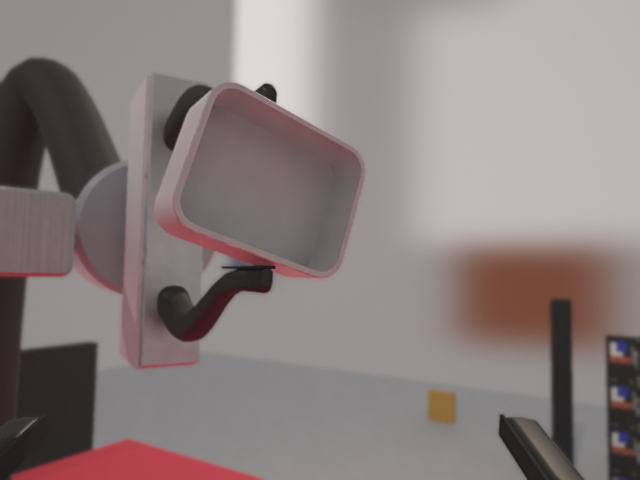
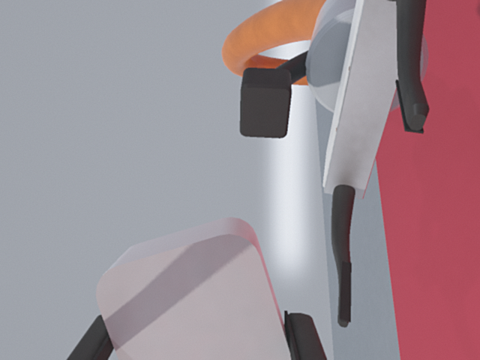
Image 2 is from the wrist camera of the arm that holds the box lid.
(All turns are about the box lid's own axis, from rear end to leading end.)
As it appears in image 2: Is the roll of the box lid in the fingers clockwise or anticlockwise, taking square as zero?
Anticlockwise
